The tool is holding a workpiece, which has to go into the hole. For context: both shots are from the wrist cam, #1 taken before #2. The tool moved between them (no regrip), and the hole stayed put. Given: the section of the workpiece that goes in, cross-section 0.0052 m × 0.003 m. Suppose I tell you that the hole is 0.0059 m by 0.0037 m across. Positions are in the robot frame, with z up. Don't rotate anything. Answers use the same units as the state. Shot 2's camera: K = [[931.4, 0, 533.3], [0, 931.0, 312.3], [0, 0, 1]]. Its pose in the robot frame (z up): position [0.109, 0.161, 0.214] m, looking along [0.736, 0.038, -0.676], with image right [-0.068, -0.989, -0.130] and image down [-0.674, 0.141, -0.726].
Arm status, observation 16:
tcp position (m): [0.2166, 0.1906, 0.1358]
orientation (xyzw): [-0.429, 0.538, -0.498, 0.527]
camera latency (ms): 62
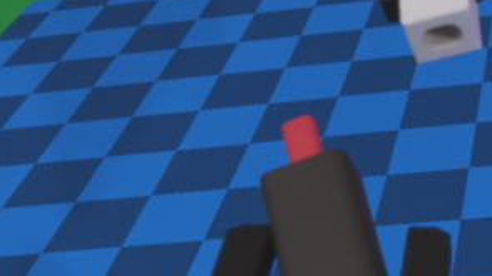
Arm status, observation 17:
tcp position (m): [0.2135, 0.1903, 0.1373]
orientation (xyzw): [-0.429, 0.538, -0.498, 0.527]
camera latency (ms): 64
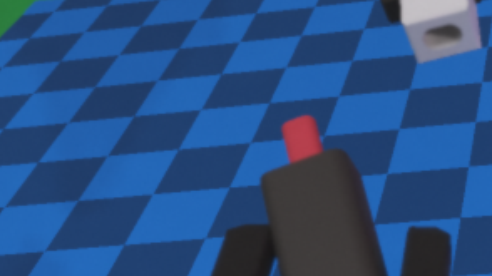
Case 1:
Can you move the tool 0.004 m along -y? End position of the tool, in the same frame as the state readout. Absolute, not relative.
[0.2135, 0.1863, 0.1373]
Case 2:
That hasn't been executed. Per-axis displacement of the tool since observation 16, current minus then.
[-0.0031, -0.0003, 0.0015]
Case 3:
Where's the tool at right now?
[0.2135, 0.1903, 0.1373]
